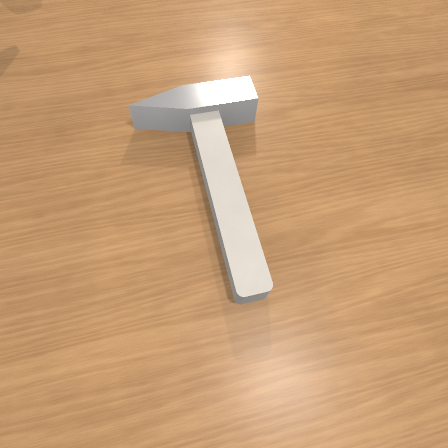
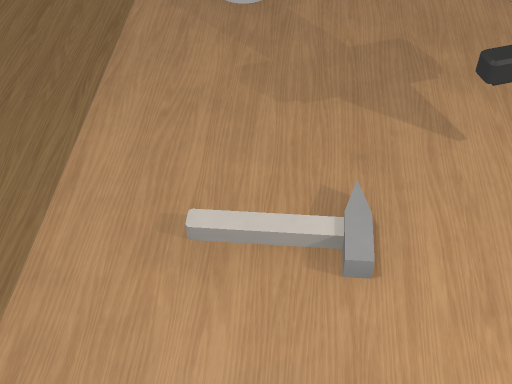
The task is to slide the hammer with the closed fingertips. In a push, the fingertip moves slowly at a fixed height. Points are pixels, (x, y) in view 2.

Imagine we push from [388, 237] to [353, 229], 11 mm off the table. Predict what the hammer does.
It slides, and turns counterclockwise by about 15° (seen from above).
